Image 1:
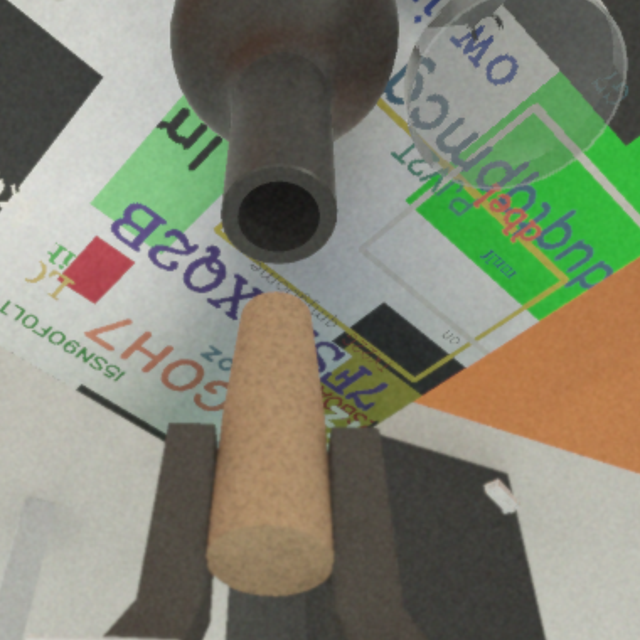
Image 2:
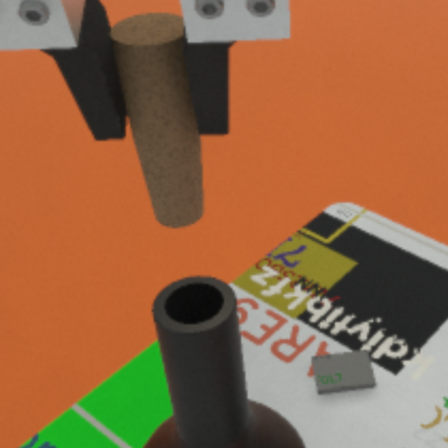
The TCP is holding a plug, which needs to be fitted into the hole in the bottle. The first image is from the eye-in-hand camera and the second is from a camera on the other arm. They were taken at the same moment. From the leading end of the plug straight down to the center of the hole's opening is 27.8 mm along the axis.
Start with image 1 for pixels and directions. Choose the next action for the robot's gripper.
It's lined up and straight, so guide it straight in.
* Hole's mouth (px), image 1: (278, 217)
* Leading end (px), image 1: (275, 319)
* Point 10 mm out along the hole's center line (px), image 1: (277, 251)
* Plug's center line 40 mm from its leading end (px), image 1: (270, 536)
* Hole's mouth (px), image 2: (194, 302)
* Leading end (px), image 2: (179, 212)
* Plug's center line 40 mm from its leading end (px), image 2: (153, 46)
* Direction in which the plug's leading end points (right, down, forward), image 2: [0.02, 0.79, 0.61]
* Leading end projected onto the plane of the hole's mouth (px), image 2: (194, 302)
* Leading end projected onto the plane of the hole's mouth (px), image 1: (278, 217)
